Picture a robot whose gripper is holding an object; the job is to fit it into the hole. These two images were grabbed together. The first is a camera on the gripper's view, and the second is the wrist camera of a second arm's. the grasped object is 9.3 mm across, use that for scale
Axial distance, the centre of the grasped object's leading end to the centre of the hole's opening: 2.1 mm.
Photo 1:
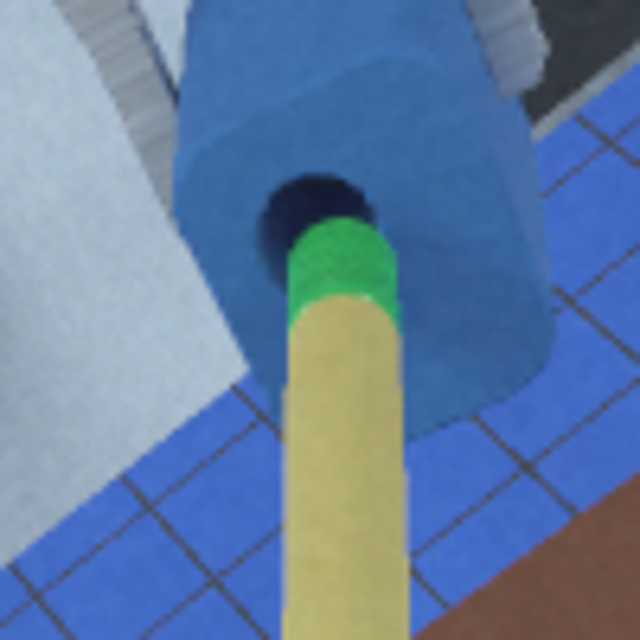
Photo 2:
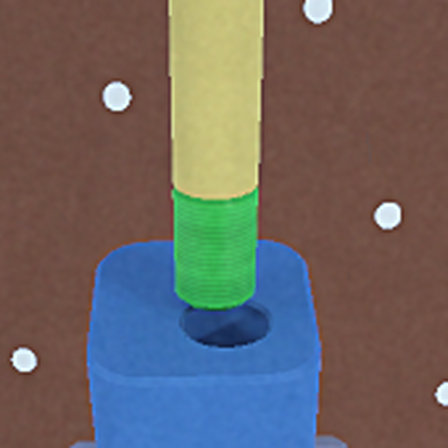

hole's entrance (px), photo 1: (318, 238)
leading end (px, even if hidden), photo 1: (342, 267)
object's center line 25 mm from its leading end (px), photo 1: (344, 422)
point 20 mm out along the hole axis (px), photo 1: (318, 349)
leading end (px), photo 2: (215, 295)
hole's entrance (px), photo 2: (226, 321)
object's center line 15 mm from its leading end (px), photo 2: (215, 171)
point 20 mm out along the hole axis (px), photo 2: (225, 156)
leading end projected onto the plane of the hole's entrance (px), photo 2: (215, 311)
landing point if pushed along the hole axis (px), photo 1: (342, 256)

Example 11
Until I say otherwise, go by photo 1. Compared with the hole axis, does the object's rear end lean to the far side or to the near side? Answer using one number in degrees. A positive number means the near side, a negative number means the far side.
-2

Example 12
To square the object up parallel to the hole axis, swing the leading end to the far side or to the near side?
far side

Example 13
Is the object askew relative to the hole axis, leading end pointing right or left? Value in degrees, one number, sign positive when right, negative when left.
0

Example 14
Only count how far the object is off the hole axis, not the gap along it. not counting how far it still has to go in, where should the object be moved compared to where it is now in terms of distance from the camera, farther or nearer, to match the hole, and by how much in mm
nearer, 2 mm

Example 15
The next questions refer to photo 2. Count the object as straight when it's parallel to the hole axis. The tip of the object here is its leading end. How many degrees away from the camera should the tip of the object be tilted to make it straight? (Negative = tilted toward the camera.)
2°

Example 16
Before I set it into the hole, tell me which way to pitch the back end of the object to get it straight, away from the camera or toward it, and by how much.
Toward the camera by 2°
